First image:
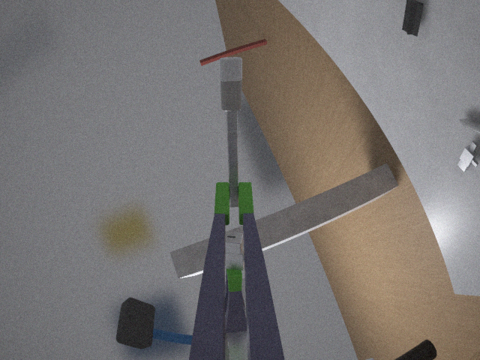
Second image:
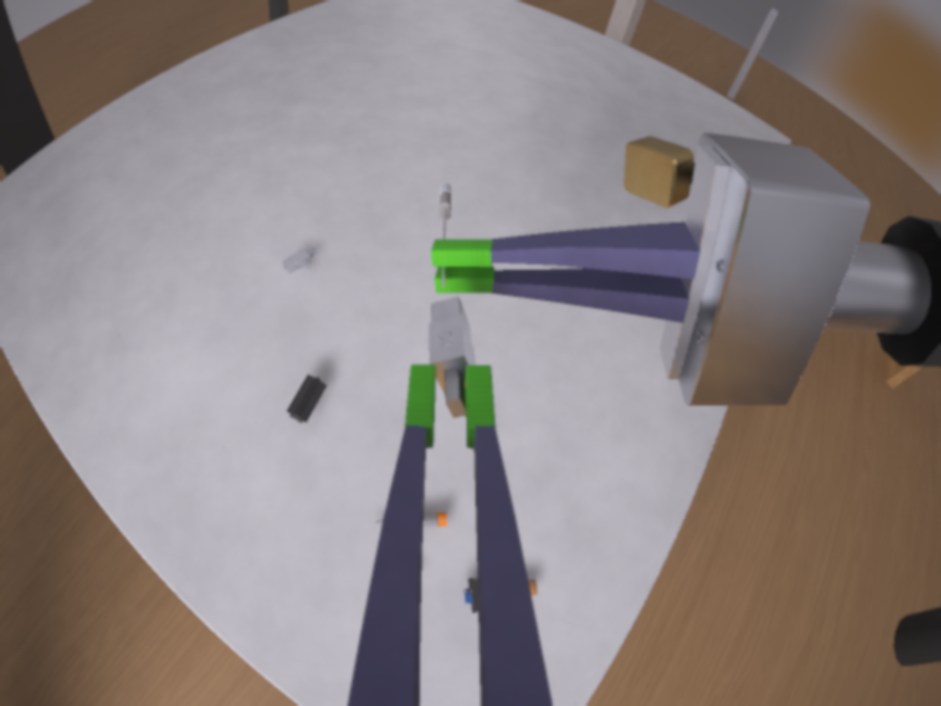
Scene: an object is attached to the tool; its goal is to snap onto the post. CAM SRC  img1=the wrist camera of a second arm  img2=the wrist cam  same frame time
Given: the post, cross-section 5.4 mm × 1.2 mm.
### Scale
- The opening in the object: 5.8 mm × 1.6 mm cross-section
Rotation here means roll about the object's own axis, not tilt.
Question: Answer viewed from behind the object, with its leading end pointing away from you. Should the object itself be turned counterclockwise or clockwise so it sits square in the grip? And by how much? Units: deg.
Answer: 17 degrees clockwise

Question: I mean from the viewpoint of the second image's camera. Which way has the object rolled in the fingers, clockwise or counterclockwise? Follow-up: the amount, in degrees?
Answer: 17 degrees counterclockwise

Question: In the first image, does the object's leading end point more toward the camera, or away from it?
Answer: toward

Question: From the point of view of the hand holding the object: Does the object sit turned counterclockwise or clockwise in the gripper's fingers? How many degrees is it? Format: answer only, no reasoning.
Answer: 17 degrees counterclockwise

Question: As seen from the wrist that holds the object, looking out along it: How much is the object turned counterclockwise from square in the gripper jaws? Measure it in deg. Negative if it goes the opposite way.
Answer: 17
